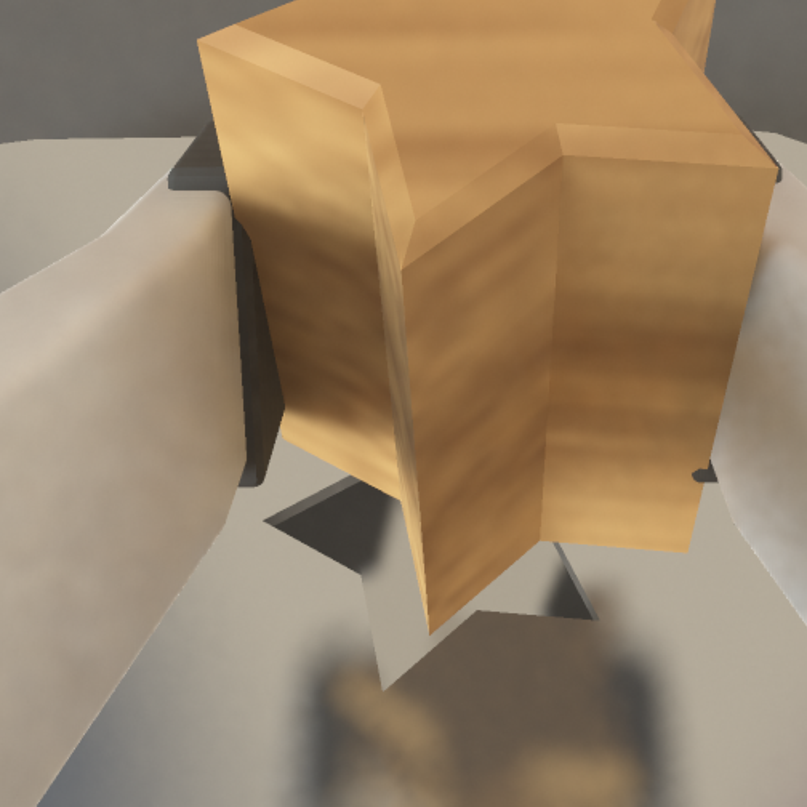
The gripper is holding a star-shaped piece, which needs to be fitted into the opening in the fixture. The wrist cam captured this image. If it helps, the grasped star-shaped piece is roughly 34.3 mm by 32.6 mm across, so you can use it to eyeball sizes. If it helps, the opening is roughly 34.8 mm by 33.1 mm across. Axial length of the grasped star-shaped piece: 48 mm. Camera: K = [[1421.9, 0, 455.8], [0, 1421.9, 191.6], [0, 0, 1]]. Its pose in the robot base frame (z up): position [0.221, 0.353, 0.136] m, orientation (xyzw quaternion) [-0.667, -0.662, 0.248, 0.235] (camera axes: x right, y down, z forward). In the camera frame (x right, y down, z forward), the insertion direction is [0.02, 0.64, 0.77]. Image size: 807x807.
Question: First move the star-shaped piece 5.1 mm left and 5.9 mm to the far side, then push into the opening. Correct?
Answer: Yes. It's already straight, so go ahead.
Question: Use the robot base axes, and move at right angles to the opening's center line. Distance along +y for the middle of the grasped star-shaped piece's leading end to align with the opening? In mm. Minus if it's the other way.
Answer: -5.2
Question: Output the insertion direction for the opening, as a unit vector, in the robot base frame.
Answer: [0.00, 0.00, -1.00]
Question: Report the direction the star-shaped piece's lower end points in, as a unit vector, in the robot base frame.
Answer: [0.01, 0.00, -1.00]
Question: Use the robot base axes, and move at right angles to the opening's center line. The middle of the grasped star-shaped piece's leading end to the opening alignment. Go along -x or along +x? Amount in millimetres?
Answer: -x, 5.8 mm
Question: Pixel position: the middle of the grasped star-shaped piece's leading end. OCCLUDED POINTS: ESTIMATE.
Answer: (498, 444)
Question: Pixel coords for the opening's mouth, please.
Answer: (444, 518)
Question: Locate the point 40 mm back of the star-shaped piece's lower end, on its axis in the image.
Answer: (502, 116)
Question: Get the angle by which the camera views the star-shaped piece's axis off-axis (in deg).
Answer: 30°
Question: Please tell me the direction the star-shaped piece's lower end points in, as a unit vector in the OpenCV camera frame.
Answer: [0.02, 0.65, 0.76]
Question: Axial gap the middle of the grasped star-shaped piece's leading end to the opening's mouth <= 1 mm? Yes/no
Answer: No
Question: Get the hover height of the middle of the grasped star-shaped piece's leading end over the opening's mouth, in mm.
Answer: 24.8 mm
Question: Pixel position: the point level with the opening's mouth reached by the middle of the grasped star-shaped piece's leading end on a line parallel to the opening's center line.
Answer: (497, 573)
